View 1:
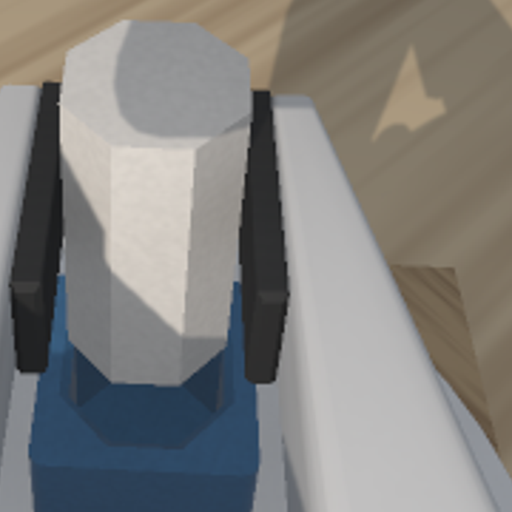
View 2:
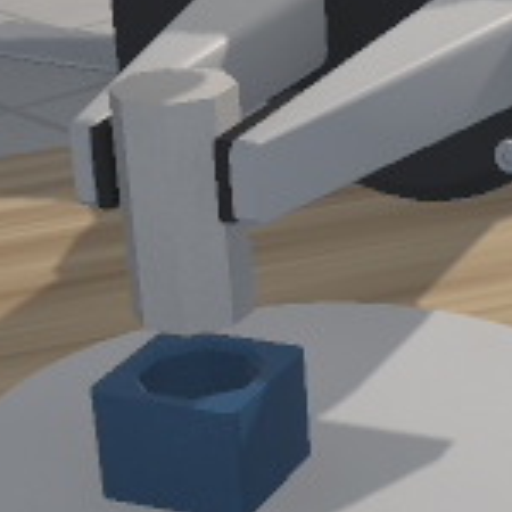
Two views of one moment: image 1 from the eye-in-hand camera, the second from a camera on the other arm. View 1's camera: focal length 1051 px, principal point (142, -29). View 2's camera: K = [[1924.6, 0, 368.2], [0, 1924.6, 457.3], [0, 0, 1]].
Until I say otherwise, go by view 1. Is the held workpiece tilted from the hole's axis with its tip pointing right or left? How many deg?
0°

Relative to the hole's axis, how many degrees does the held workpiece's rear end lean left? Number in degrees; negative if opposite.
0
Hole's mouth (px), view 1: (147, 366)
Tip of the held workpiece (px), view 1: (148, 314)
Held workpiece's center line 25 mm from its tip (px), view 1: (155, 109)
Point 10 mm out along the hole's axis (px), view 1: (150, 299)
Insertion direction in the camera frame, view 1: [-0.02, 0.81, 0.59]
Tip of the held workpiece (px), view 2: (193, 310)
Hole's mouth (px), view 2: (198, 368)
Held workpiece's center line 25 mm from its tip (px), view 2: (175, 109)
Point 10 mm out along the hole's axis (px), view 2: (191, 293)
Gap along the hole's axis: 8 mm
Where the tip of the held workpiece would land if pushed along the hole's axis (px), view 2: (199, 369)
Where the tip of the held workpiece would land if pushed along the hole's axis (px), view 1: (146, 365)

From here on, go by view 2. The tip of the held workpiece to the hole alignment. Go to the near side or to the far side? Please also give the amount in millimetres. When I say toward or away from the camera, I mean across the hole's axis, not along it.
0 mm
